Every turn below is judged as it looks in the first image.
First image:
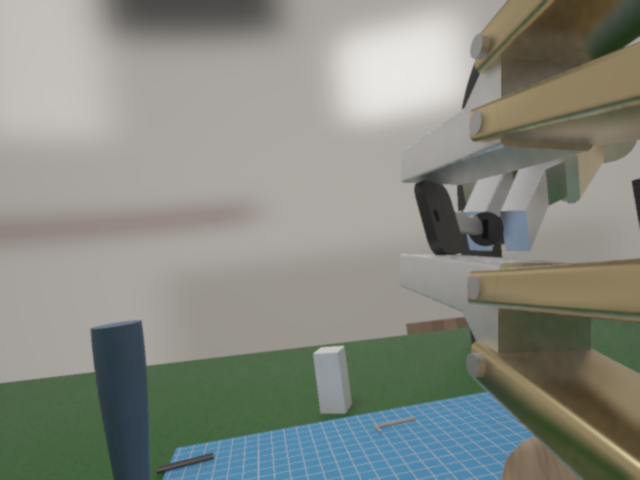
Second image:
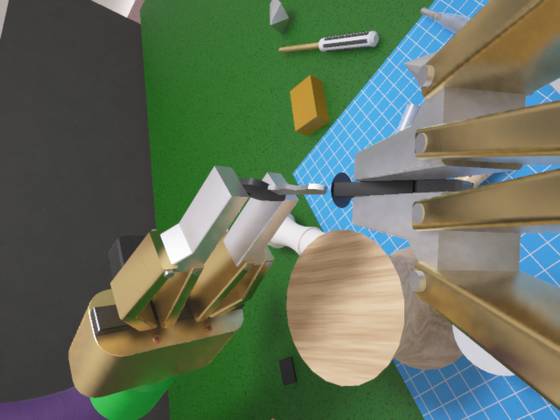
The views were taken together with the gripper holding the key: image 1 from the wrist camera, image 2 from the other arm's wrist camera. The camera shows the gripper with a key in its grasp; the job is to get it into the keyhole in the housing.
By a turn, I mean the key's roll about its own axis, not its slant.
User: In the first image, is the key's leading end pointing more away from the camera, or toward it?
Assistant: away
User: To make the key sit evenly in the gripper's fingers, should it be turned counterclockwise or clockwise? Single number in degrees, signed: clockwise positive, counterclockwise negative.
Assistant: 17
